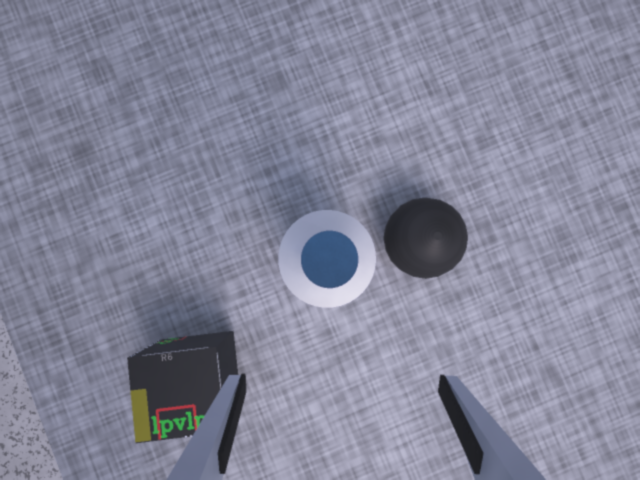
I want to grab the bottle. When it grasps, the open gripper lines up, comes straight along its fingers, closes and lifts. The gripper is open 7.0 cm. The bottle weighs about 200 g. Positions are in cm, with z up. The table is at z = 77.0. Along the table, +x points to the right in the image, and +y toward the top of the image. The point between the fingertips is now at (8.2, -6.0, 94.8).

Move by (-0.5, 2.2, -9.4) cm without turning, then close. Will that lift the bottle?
No

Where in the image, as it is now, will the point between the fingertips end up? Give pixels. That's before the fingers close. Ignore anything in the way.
(323, 294)

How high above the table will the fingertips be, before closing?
8.3 cm
